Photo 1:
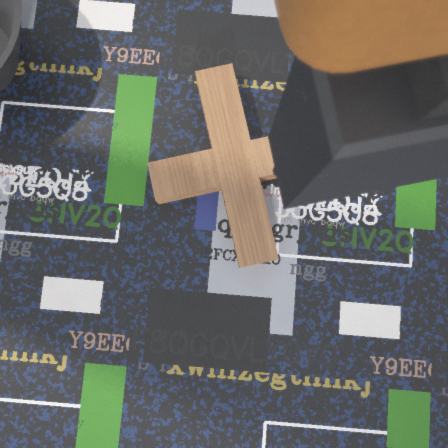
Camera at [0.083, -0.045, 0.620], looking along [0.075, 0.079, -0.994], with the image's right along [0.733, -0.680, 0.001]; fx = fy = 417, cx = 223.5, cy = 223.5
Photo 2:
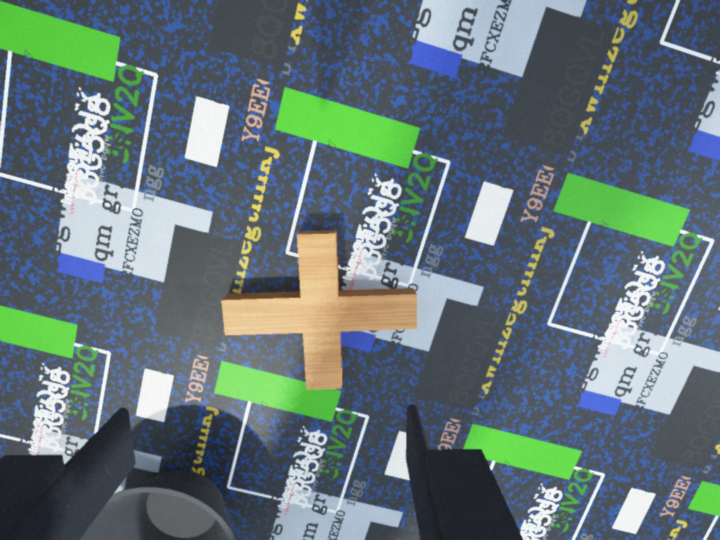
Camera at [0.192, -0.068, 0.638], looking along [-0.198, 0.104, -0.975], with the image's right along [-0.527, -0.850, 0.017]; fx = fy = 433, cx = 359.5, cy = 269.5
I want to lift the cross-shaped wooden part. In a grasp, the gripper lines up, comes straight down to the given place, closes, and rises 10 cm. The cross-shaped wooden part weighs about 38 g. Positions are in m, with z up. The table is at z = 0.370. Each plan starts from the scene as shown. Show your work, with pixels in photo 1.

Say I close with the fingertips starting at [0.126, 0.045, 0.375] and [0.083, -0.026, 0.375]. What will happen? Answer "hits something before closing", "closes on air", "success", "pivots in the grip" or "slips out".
Open fingertips: [174, 111] and [200, 244]
Their height above the table: 0.005 m
Way in: clear.
The fingers overlap it by 0.009 m from their tips.
Width at the pads: 0.022 m
Once gripped, the pads press on it head-on.
Weight: about 38 g
Center of mass: [235, 165], 0.029 m horizontally from the middle of where it's gripped
The pads can hold that.
Answer: success

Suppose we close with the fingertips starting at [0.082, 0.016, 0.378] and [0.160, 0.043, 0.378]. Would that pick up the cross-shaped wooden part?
Open fingertips: [151, 194] and [218, 75]
Their height above the table: 0.008 m
Way in: a finger hits the cross-shaped wooden part at [161, 199].
Answer: No
